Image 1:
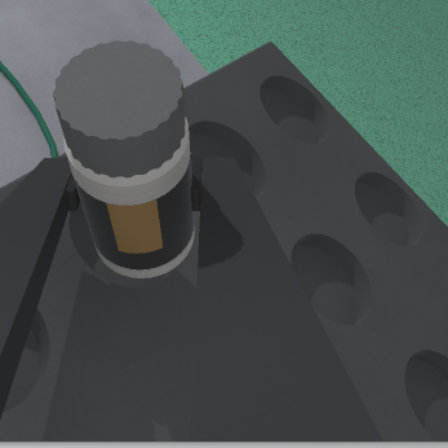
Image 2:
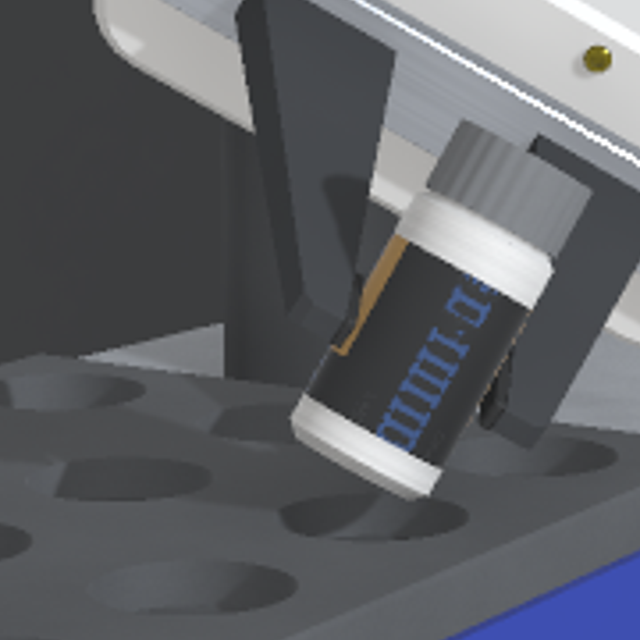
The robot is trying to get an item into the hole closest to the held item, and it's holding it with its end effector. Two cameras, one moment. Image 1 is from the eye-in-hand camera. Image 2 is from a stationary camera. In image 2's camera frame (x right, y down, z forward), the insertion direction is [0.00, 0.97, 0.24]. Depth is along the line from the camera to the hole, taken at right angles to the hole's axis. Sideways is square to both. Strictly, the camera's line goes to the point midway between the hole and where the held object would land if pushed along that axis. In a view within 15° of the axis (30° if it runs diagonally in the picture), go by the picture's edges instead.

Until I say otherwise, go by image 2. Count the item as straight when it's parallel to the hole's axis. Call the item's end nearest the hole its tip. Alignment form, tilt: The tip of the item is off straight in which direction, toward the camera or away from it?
The tip is off straight by 10° toward the camera.
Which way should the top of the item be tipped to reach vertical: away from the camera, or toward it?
toward
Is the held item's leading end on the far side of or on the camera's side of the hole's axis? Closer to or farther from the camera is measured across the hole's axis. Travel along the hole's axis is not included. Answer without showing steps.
far side
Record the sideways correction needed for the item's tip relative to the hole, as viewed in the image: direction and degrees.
Right, 29°
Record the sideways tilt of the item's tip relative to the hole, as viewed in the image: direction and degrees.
Left, 29°
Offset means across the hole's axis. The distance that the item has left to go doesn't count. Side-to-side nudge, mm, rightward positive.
2.9 mm
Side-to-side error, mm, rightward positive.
-2.9 mm
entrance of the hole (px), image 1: [125, 233]
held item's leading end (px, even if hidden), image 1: [145, 236]
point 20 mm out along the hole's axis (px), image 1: [160, 192]
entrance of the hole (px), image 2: [371, 516]
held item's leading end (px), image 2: [353, 468]
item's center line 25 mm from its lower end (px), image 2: [430, 329]
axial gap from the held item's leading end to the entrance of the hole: 7.0 mm
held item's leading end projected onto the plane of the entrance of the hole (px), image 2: [353, 510]
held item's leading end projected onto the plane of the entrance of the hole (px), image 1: [133, 249]
